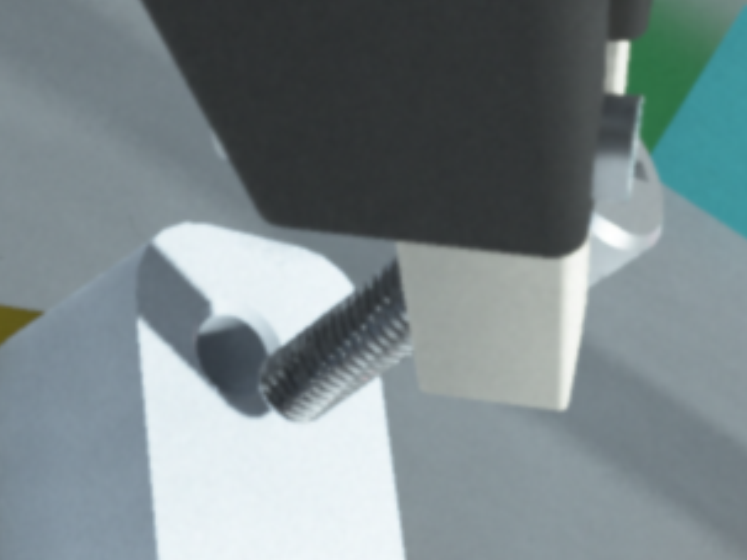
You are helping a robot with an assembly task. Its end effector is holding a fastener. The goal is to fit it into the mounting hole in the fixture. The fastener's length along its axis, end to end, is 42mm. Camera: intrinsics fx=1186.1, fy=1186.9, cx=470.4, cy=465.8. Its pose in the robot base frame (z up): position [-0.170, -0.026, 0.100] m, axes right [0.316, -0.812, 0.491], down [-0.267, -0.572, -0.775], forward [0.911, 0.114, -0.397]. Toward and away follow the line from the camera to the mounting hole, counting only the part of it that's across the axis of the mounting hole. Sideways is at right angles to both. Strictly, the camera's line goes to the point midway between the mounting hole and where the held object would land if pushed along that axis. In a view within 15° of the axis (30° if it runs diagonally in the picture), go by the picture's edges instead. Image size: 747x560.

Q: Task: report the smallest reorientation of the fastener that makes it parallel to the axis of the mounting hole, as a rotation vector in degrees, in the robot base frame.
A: [7, -3, 1]

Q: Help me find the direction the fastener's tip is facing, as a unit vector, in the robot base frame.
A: [0.27, 0.40, -0.88]

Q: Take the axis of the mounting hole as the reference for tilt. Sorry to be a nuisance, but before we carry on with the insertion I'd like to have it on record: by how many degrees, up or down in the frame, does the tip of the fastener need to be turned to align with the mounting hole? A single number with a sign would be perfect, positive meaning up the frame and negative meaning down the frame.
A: +8°

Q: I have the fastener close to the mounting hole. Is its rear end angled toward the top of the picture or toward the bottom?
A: Top

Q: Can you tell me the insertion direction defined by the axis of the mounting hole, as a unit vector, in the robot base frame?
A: [0.30, 0.51, -0.81]

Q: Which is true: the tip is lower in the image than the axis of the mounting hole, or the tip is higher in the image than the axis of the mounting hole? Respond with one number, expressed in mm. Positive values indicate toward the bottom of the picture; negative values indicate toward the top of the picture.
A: 5.5

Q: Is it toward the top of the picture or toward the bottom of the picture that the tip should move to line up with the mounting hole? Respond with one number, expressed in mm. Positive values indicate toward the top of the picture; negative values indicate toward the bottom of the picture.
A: 5.5
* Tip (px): (290, 390)
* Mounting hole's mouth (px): (240, 352)
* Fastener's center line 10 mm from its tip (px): (350, 345)
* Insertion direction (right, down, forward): [-0.71, 0.25, 0.65]
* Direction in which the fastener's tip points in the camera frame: [-0.67, 0.38, 0.64]
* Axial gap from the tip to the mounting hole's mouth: 3.4 mm
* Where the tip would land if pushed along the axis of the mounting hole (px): (269, 399)
